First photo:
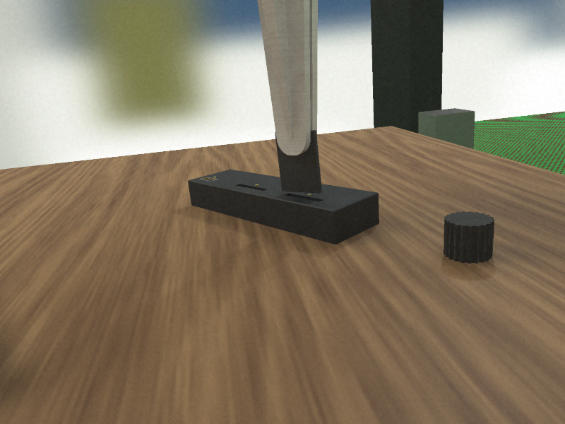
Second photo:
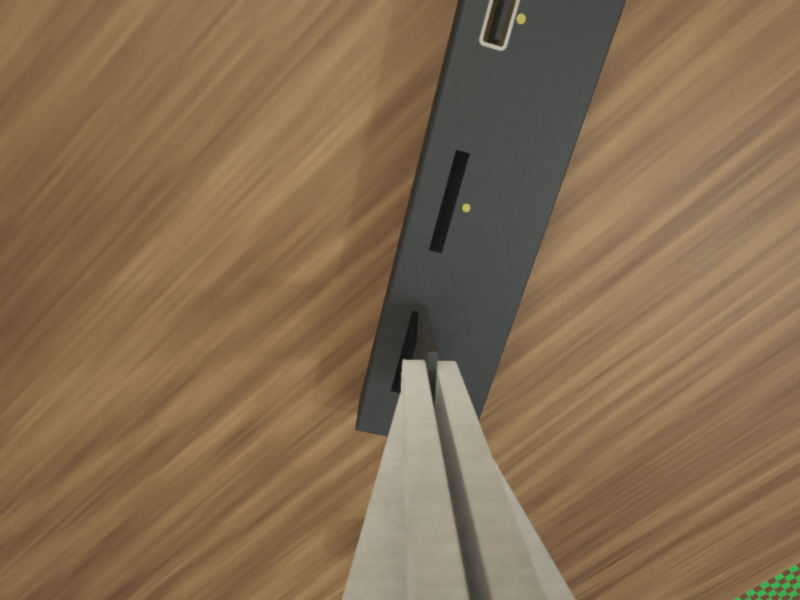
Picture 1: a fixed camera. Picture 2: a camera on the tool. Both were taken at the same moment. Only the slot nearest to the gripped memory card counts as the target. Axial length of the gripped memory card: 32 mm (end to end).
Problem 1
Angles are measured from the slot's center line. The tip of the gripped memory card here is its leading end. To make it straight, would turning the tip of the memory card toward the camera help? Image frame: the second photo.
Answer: Yes
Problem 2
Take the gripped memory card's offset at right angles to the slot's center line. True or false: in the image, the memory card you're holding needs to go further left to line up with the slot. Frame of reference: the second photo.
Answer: True
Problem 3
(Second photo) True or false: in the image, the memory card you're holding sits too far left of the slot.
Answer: False
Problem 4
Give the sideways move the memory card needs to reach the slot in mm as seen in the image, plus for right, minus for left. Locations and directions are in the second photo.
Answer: -4 mm
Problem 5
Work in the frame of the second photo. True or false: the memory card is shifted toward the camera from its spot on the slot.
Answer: True
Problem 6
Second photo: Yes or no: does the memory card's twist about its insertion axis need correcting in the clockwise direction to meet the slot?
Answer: Yes
